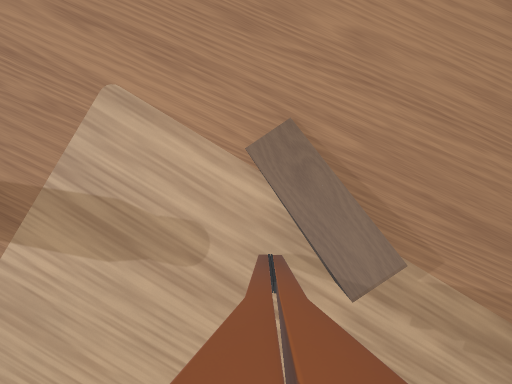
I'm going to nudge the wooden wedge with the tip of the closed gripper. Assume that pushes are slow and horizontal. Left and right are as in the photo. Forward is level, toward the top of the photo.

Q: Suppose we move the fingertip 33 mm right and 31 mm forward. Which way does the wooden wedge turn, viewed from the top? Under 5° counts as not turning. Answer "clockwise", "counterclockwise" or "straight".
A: clockwise

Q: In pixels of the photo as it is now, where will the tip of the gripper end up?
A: (316, 214)

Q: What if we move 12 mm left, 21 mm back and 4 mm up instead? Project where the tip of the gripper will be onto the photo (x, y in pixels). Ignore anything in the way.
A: (253, 289)

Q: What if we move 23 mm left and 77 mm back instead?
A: (237, 365)

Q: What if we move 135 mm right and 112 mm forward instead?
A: (461, 100)
